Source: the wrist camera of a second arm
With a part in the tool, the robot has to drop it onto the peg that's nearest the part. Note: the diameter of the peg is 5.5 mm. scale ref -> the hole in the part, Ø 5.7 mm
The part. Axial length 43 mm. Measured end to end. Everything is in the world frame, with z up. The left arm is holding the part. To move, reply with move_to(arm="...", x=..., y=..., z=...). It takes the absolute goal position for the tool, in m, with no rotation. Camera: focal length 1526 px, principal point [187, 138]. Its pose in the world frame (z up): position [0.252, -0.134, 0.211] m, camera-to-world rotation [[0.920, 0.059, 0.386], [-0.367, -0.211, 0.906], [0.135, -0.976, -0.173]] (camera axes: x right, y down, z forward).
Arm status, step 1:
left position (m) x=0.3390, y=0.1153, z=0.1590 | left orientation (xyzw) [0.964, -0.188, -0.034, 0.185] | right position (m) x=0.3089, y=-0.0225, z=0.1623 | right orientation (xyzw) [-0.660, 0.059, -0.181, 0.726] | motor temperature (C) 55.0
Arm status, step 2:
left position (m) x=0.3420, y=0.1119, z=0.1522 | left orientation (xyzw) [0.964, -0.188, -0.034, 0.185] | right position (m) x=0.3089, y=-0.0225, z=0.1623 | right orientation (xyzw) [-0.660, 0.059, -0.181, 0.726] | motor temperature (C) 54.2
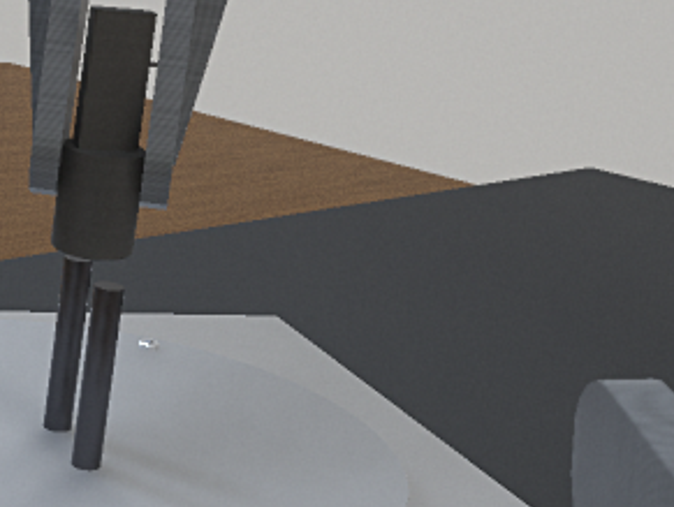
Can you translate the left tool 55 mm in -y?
move_to(arm="left", x=0.3420, y=0.0569, z=0.1522)
